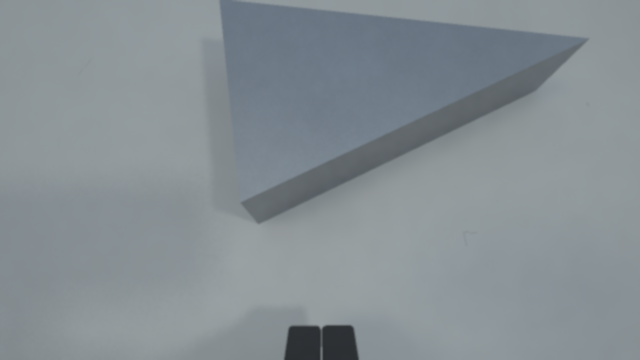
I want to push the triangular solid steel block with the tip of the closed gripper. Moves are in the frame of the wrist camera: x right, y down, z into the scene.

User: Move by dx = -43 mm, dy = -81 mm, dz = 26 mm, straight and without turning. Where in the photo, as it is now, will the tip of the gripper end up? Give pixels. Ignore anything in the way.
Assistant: (191, 71)

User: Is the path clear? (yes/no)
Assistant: no
